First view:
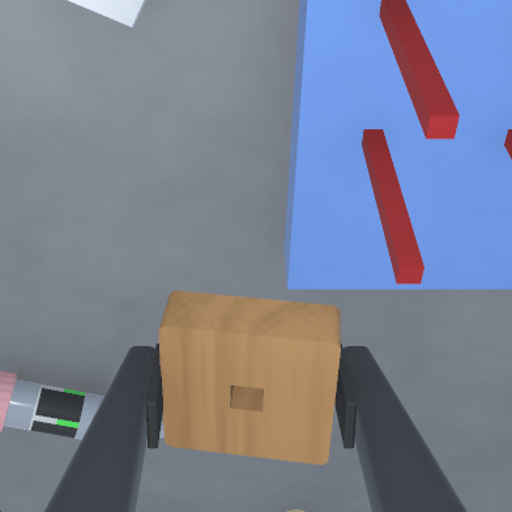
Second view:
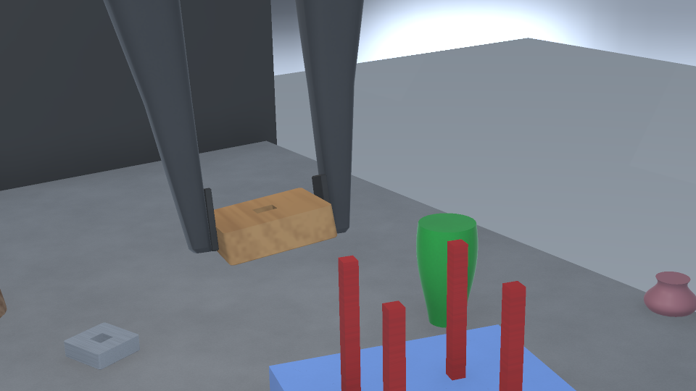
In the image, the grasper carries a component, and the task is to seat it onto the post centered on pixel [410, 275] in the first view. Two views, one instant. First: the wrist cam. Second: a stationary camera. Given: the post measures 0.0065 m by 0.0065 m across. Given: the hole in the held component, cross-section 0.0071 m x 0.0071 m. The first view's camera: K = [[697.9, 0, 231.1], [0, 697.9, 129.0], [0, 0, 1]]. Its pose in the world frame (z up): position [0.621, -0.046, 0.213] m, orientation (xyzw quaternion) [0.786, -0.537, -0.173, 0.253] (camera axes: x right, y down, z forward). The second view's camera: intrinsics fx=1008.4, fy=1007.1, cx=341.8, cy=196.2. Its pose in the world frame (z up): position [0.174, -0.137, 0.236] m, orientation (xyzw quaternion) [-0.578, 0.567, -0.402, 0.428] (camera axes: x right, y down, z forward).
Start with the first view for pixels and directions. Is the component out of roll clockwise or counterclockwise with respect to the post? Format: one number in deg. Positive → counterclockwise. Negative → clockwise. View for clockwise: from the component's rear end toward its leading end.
0
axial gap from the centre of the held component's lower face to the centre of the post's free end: 30 mm
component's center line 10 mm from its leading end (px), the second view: (265, 212)
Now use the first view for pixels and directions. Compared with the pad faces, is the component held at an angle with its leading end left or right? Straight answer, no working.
right
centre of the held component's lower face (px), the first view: (252, 359)
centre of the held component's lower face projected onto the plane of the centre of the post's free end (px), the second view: (275, 319)
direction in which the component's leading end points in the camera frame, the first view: [0.13, -0.47, 0.87]
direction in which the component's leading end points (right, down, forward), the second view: [0.18, 0.96, 0.23]
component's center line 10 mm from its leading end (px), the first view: (247, 394)
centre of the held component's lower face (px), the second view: (271, 239)
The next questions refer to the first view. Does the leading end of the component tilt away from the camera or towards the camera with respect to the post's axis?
away
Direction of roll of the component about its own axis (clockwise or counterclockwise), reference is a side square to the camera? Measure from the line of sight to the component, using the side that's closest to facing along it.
counterclockwise
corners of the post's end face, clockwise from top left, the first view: (400, 267), (424, 267), (420, 284), (396, 284)
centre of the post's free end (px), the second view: (393, 305)
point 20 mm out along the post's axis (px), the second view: (393, 253)
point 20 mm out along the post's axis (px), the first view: (427, 337)
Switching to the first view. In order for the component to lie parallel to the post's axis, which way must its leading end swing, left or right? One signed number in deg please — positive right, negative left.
-6
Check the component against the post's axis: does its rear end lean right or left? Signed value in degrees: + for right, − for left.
-6
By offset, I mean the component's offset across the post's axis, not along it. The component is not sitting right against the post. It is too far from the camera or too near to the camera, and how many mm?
Too near to the camera, by 13 mm.
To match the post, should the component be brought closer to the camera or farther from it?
Farther
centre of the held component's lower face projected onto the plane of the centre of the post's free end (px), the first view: (249, 262)
